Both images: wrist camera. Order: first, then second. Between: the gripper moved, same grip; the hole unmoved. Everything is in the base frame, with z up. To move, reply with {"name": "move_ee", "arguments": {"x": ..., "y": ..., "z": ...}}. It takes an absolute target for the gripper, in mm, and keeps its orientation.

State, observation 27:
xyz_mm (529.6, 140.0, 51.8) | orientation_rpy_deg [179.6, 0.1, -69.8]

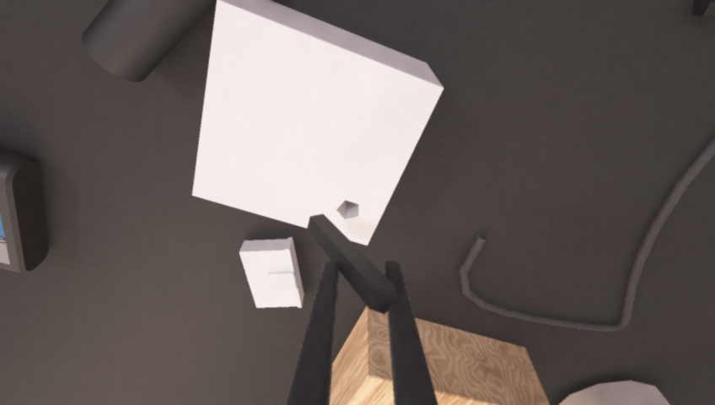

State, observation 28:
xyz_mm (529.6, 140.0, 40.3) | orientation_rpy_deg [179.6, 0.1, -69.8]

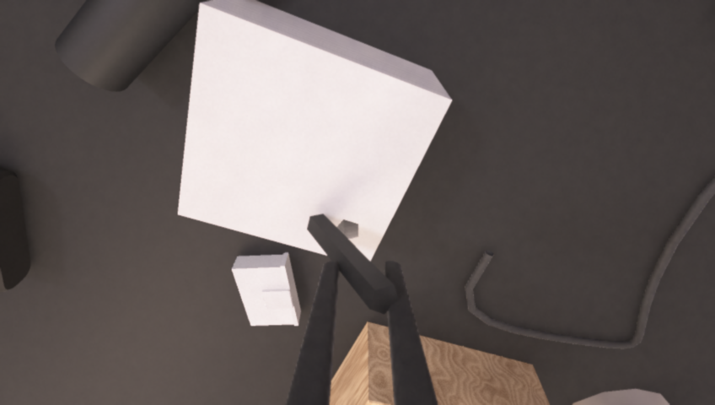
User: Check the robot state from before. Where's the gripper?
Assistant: (529.6, 140.0, 40.3)
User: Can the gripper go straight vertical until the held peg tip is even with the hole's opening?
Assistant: {"name": "move_ee", "arguments": {"x": 529.6, "y": 140.0, "z": 38.6}}
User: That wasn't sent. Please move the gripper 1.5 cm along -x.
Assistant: {"name": "move_ee", "arguments": {"x": 514.6, "y": 140.0, "z": 40.3}}
